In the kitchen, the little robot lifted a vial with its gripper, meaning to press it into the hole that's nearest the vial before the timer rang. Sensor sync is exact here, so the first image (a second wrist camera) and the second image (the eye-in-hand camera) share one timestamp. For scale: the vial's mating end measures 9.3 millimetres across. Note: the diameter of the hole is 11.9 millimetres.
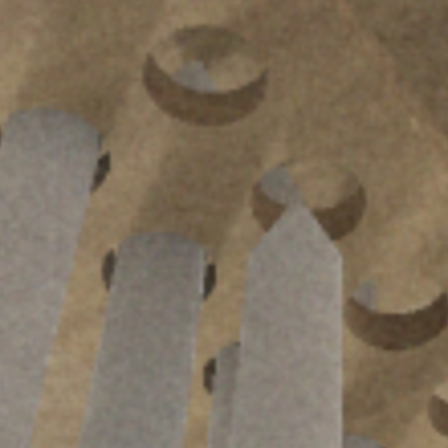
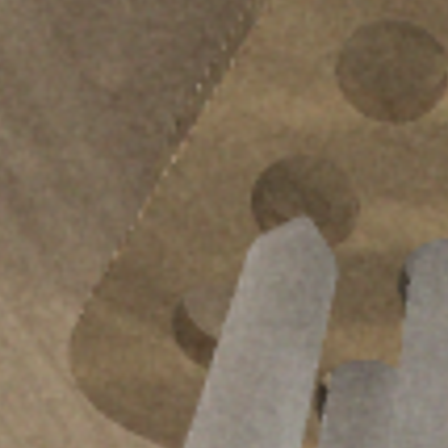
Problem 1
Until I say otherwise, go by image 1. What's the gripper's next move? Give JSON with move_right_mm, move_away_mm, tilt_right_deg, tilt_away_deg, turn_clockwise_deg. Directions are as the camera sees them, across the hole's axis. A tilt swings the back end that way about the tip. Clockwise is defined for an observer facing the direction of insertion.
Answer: {"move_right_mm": 1.1, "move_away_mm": 0.5, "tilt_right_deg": 0, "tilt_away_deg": 0, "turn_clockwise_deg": 0}
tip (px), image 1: [297, 212]
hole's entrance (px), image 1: [309, 202]
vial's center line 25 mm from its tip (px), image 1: [289, 393]
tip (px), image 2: [302, 225]
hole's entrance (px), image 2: [305, 204]
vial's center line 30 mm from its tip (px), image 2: [255, 402]
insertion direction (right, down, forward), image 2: [0.05, -0.32, 0.95]
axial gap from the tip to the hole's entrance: 2.3 mm
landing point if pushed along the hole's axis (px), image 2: [305, 214]
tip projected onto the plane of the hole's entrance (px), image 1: [298, 198]
